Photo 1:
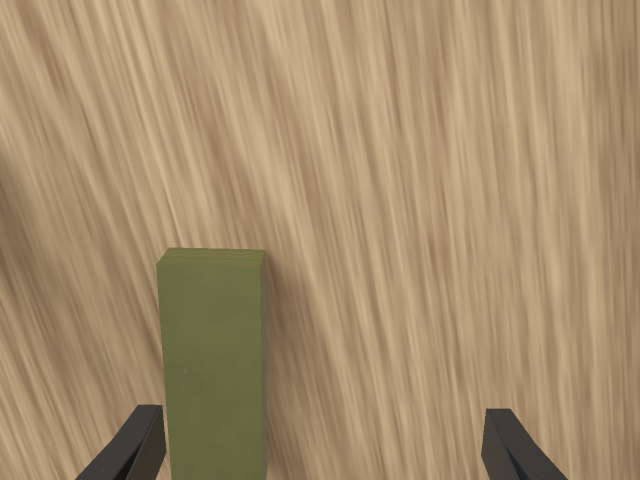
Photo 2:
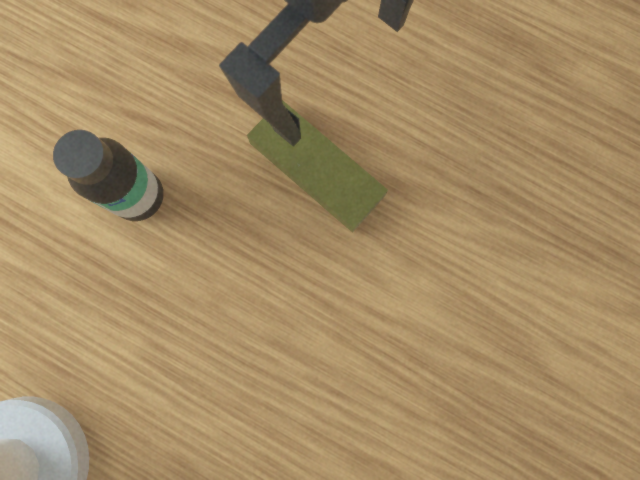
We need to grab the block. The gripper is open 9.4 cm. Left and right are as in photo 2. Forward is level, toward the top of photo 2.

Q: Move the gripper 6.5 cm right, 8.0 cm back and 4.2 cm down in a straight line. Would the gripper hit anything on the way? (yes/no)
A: no
